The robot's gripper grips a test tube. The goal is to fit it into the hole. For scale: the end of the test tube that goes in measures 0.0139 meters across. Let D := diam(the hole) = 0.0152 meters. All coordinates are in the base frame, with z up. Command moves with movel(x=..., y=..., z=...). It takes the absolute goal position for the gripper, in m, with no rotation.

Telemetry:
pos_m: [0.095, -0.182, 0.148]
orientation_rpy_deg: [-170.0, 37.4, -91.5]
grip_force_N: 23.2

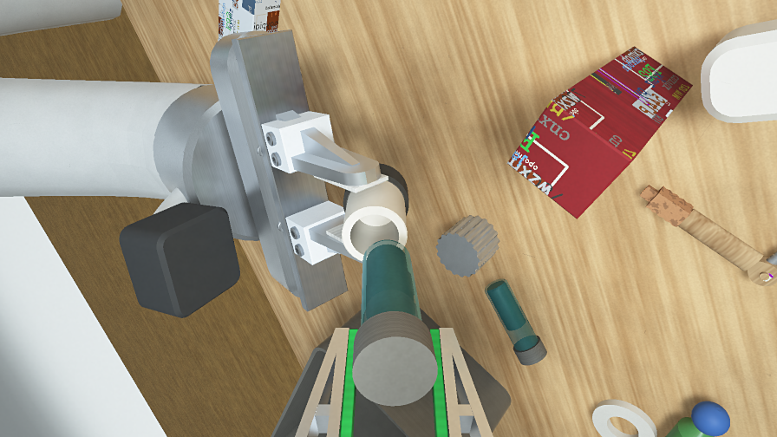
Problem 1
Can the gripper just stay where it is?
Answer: movel(x=0.095, y=-0.182, z=0.148)
